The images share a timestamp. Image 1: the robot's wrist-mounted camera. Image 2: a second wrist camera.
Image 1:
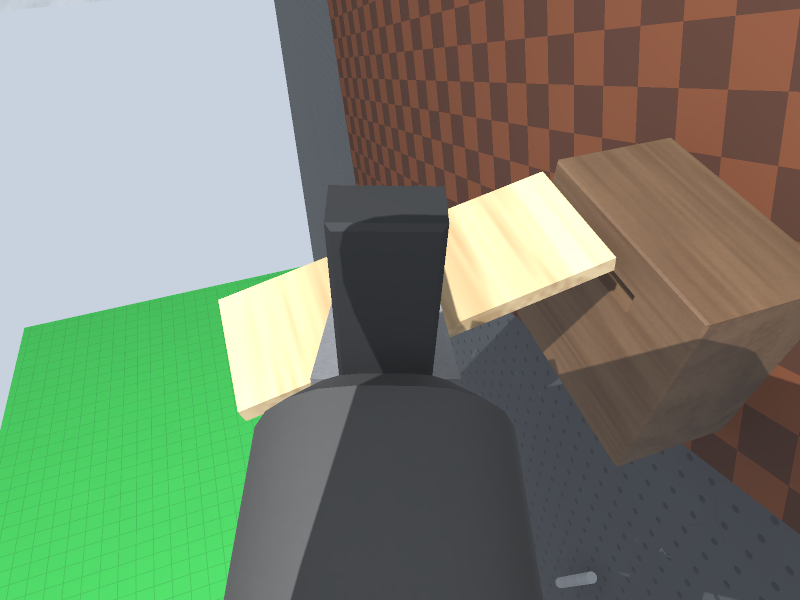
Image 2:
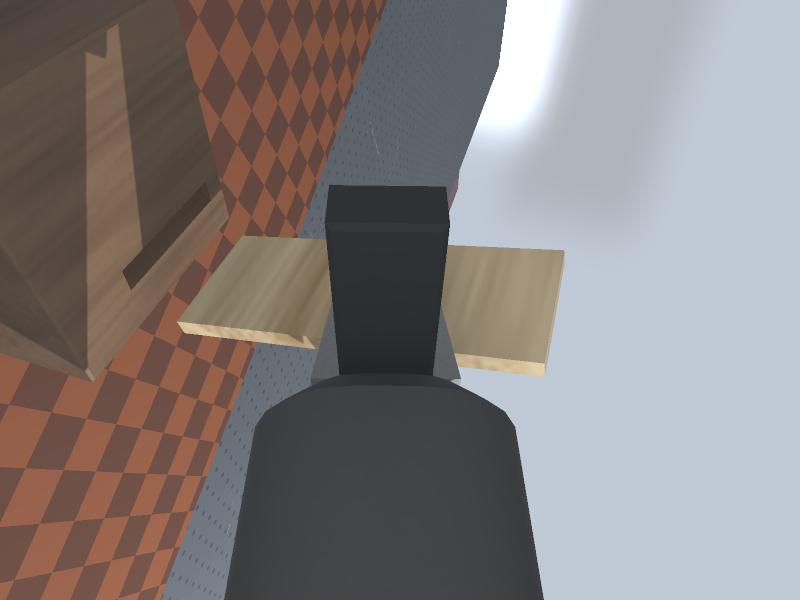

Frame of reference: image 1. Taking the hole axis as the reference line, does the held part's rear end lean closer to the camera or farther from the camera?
Farther
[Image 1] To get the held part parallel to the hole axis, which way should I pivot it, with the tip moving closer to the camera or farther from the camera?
Farther
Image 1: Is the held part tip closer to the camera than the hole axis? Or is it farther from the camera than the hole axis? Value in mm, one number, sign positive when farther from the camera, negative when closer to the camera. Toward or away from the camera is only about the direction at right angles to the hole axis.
-9.3
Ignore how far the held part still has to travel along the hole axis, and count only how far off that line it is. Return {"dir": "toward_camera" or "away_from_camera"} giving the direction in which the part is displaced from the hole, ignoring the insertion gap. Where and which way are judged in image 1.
{"dir": "toward_camera"}
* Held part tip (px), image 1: [576, 217]
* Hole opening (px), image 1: [591, 256]
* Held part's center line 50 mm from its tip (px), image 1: [352, 307]
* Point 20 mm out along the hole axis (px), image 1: [511, 276]
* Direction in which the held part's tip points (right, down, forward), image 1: [0.93, -0.37, 0.06]
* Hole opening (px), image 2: [170, 232]
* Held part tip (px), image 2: [214, 281]
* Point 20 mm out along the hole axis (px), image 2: [254, 253]
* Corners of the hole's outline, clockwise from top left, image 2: [205, 181], [210, 200], [131, 290], [122, 271]
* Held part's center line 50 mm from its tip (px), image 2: [420, 297]
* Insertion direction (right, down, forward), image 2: [-0.95, -0.24, 0.19]
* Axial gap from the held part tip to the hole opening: 7.1 mm
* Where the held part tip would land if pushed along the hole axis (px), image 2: [187, 273]
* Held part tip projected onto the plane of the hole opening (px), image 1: [606, 210]
